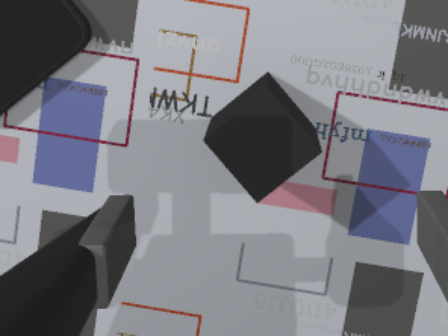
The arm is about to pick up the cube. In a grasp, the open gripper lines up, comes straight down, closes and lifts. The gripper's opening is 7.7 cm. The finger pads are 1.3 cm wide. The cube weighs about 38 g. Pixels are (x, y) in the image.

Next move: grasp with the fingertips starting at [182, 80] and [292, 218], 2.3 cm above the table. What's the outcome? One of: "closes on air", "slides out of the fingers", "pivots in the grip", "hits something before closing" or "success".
success
